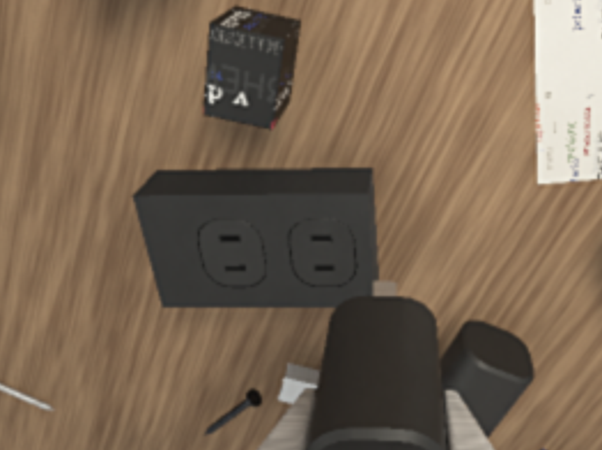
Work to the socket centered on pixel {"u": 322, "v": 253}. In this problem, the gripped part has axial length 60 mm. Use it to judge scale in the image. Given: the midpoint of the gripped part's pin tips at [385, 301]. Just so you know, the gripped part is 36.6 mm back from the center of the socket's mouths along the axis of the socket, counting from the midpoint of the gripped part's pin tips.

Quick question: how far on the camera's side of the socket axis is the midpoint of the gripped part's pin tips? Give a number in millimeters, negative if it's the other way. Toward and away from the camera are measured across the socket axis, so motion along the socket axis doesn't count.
+13.4
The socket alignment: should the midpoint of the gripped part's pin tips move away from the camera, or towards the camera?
away
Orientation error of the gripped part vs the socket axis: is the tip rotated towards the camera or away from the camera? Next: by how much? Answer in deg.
2° away
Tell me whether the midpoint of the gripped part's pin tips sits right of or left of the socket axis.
right
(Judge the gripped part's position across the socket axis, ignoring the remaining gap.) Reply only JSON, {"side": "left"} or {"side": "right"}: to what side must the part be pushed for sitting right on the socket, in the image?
{"side": "left"}
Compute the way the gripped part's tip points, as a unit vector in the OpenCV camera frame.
[0.02, -0.42, 0.91]
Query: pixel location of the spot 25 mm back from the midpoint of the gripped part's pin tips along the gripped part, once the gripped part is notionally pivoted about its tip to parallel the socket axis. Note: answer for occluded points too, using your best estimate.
[379, 365]
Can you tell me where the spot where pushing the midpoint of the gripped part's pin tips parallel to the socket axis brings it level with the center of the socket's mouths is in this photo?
[391, 233]
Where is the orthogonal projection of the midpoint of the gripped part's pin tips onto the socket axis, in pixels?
[303, 323]
